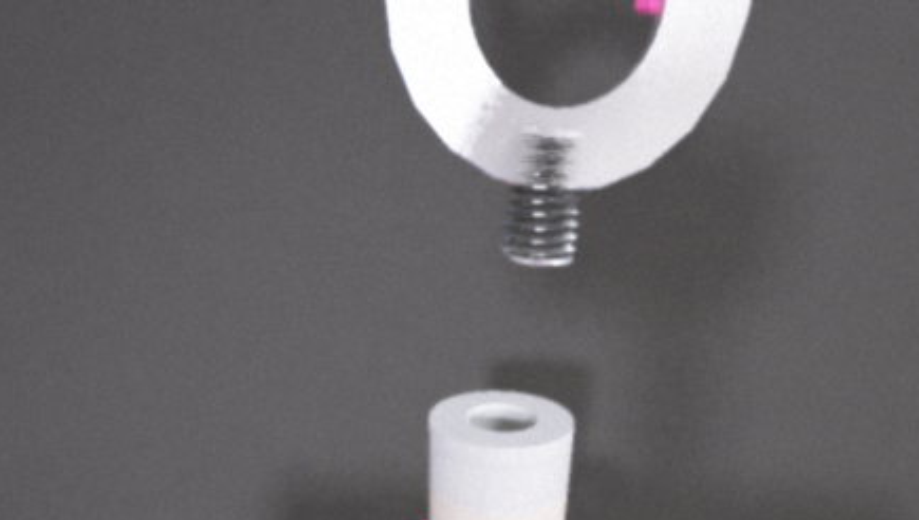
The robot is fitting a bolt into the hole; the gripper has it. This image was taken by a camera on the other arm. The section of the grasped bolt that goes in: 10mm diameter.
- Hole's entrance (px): (501, 417)
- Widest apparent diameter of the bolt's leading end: 70 px
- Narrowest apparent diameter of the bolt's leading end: 13 px
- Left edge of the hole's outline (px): (469, 415)
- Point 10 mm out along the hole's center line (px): (504, 359)
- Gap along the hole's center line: 28 mm
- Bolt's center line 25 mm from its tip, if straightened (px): (552, 40)
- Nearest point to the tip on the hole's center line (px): (510, 244)

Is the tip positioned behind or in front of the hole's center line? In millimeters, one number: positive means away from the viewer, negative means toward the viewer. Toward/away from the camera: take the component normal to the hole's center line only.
-10

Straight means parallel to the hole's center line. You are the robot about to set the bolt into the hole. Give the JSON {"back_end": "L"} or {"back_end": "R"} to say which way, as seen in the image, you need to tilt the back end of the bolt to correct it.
{"back_end": "L"}

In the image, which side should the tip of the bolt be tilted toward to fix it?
Right
